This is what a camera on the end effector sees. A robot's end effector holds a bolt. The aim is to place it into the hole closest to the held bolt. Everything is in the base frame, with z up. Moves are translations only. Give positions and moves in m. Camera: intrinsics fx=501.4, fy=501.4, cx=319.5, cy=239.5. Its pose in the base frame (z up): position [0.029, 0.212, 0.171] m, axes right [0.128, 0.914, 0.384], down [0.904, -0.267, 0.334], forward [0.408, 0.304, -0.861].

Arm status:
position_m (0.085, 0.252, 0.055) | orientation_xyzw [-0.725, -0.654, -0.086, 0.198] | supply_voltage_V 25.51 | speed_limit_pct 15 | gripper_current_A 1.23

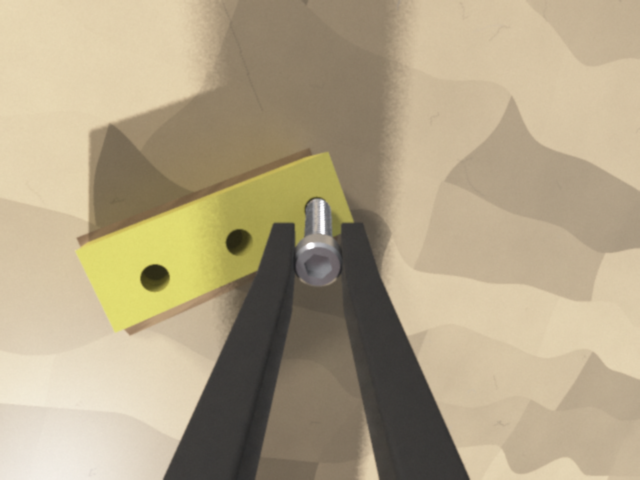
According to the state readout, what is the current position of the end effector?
(0.085, 0.252, 0.055)
